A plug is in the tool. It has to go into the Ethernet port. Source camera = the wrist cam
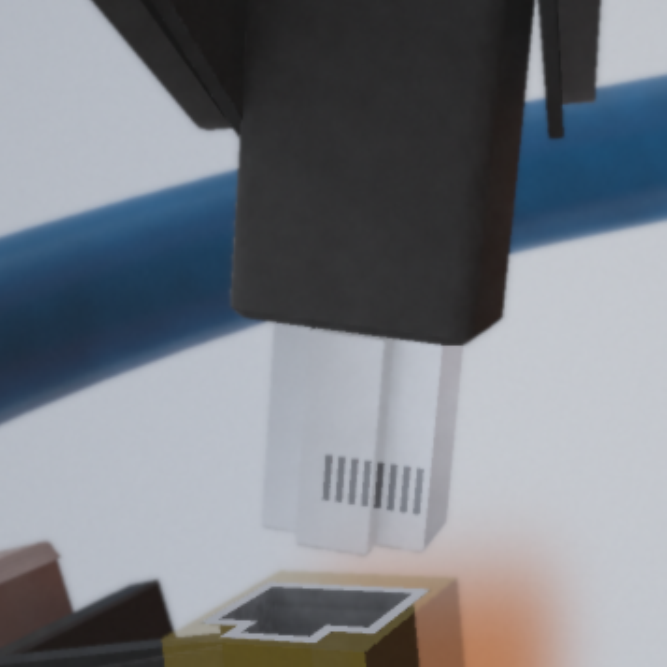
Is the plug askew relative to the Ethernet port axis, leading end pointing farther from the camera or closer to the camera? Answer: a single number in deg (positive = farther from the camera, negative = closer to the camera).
5.4

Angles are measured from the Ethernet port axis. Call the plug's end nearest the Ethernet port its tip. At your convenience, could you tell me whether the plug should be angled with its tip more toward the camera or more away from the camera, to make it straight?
Toward

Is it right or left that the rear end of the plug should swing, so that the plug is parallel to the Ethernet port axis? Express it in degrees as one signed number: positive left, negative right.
9.4

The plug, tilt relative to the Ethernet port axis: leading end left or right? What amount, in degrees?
9.4 deg left

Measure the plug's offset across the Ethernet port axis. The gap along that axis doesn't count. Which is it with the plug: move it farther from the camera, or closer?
Move it farther from the camera, 3 mm.

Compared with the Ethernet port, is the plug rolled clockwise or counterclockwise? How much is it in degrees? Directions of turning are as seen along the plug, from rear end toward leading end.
10.1 deg counterclockwise

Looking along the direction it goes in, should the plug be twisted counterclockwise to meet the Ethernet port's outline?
No.
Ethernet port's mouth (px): x=317, y=606
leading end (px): x=356, y=527
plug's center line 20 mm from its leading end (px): x=378, y=247
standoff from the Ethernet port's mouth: 6 mm
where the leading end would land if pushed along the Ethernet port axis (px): x=364, y=611
